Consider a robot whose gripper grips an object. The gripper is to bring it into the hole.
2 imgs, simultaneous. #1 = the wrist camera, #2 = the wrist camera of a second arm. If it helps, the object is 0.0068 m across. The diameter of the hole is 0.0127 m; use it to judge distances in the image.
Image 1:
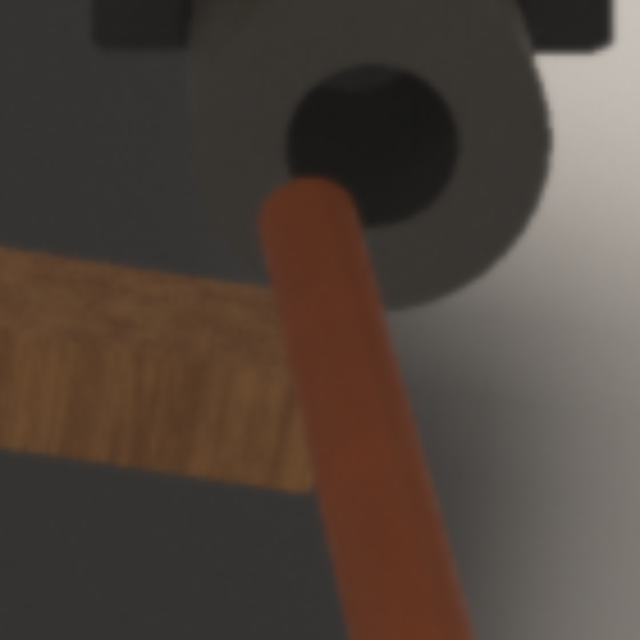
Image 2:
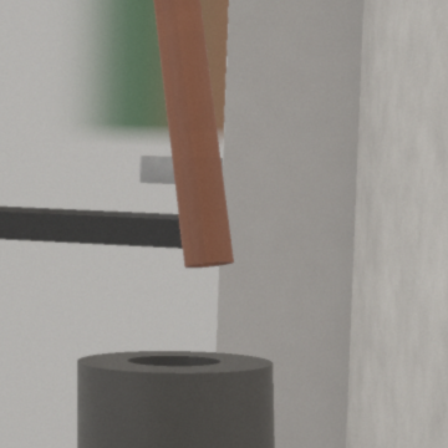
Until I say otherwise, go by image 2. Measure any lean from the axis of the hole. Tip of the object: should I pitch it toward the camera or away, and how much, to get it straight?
Away, 6°
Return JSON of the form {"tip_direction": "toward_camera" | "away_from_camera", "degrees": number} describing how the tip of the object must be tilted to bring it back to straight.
{"tip_direction": "away_from_camera", "degrees": 6}
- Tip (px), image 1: (307, 221)
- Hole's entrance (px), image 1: (372, 146)
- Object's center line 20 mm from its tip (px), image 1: (345, 372)
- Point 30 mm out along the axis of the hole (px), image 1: (397, 311)
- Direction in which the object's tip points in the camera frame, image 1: [-0.12, -0.44, 0.89]
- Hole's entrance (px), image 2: (173, 360)
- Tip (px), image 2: (209, 264)
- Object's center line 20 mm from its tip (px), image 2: (192, 125)
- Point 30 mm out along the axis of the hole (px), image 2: (171, 141)
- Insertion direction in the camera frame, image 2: [0.00, 0.99, -0.11]
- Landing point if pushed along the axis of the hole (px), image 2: (210, 360)
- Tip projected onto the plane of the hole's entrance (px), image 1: (301, 155)
